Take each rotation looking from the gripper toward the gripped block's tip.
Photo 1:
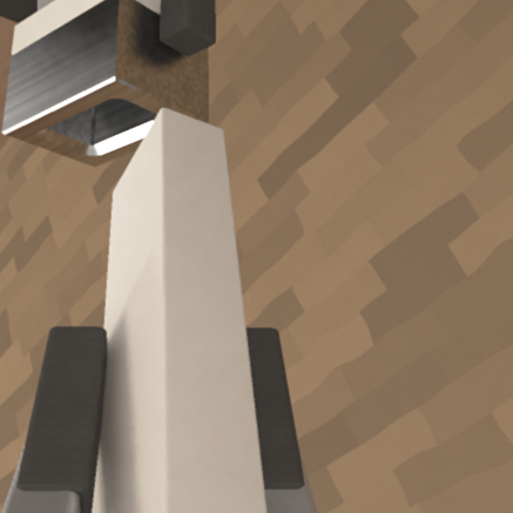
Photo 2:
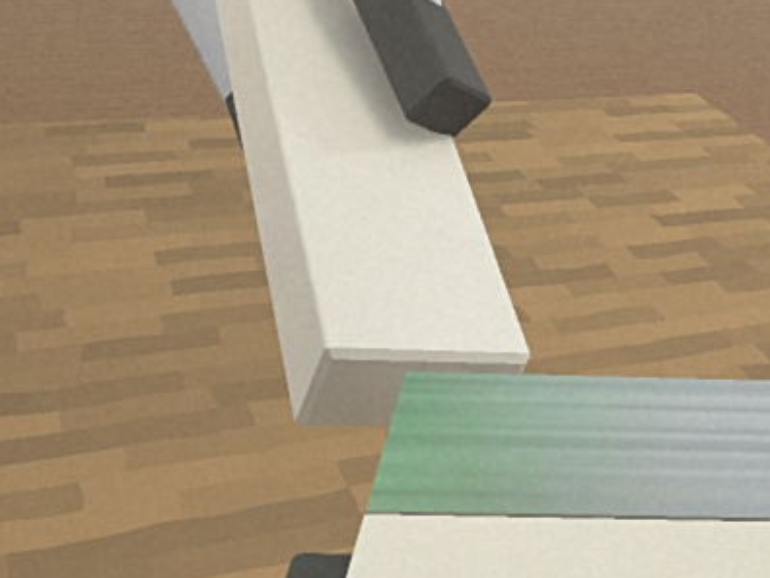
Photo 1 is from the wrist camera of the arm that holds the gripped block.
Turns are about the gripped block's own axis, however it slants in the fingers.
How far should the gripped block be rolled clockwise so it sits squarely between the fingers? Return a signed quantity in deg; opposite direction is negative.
-24

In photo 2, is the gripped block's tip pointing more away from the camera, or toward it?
Toward

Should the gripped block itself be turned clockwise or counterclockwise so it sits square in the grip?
Counterclockwise
